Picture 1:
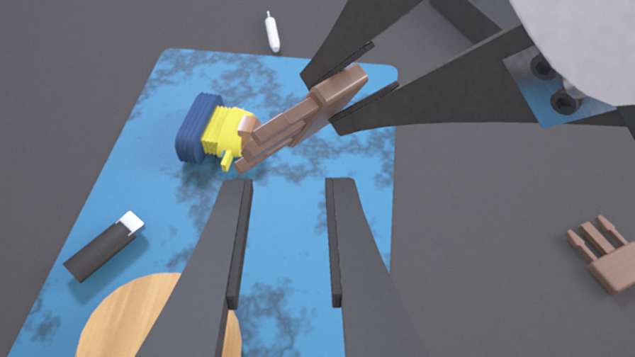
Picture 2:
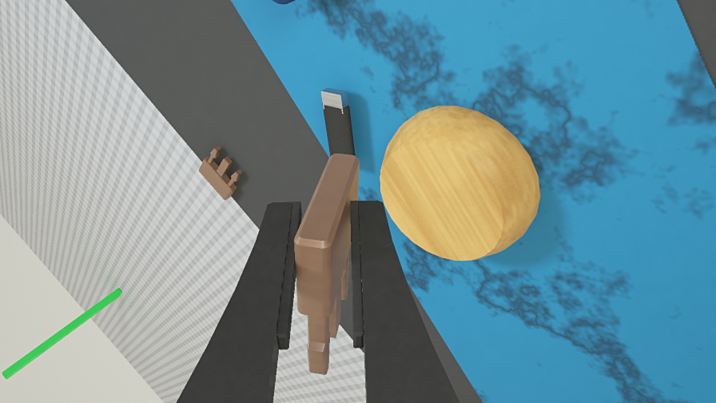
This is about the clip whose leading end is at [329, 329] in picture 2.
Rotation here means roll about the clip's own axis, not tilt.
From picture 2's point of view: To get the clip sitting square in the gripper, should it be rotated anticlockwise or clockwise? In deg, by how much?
11 degrees anticlockwise

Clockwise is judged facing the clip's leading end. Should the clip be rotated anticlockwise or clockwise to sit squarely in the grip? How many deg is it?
11 degrees clockwise

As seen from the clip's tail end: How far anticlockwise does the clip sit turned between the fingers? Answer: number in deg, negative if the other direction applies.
-11

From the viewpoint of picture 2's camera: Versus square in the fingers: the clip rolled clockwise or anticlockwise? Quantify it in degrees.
11 degrees clockwise
